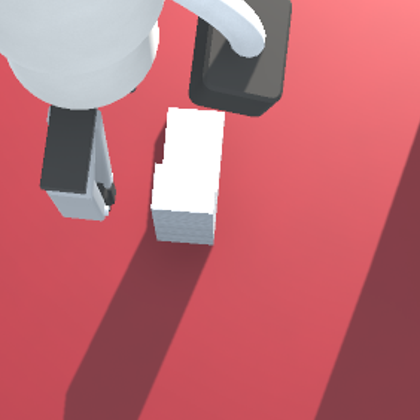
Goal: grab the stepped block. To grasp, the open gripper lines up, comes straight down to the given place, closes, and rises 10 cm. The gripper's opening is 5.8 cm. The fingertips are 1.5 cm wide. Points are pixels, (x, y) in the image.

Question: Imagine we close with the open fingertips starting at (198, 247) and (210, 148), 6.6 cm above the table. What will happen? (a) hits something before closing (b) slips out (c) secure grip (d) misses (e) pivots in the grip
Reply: c
